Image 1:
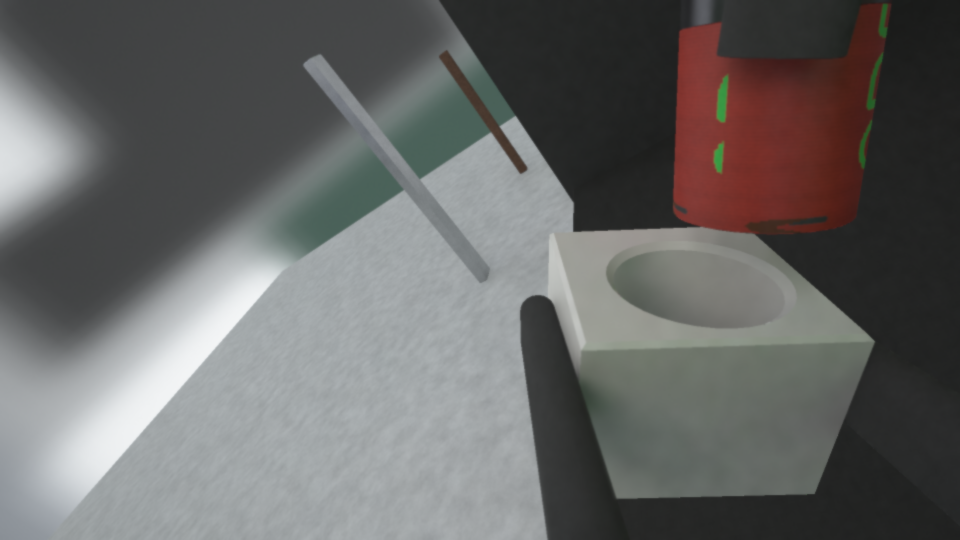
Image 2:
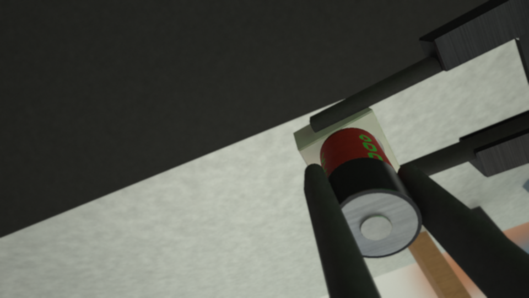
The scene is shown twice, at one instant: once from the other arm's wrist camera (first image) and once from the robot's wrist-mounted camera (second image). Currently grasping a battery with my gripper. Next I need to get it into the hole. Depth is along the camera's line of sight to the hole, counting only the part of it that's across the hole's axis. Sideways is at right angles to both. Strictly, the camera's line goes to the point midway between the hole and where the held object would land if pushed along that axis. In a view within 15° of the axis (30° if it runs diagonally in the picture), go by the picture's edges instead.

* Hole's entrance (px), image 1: (695, 278)
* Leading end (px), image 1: (758, 211)
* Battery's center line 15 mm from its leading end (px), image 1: (765, 137)
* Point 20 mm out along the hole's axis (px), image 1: (711, 190)
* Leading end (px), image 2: (349, 154)
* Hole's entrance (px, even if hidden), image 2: (354, 159)
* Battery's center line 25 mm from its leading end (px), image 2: (357, 176)
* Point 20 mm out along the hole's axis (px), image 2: (364, 172)
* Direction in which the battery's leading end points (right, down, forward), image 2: [0.11, -0.42, 0.90]
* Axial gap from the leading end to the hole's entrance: 14.0 mm
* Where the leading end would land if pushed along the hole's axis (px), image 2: (343, 146)
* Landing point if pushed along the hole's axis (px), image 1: (744, 271)
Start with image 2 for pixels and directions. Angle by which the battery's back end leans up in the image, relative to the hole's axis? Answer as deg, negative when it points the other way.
-7
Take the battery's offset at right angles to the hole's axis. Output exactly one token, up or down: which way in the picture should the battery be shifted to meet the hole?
down
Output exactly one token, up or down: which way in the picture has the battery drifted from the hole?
up
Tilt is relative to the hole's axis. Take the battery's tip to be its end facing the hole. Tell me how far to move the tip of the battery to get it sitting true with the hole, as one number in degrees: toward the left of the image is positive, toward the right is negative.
5°
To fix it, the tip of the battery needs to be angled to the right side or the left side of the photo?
It needs to be angled to the left side.
